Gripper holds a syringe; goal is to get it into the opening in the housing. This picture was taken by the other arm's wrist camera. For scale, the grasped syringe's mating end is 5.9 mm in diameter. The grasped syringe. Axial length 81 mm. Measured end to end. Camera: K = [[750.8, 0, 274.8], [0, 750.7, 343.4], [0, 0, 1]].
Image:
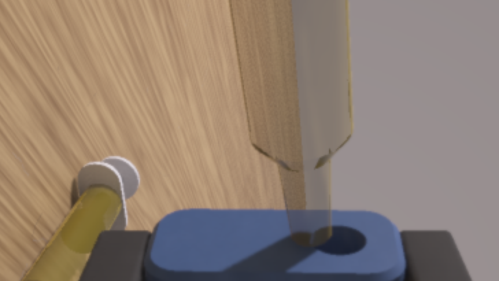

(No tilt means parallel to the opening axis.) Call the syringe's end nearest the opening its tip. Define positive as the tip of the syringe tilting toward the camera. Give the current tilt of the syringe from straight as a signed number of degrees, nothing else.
-8
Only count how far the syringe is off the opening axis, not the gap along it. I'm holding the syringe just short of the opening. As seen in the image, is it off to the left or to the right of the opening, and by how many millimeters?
To the left, 3.2 mm
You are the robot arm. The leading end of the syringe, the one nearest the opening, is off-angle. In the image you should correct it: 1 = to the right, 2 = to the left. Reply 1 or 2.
2
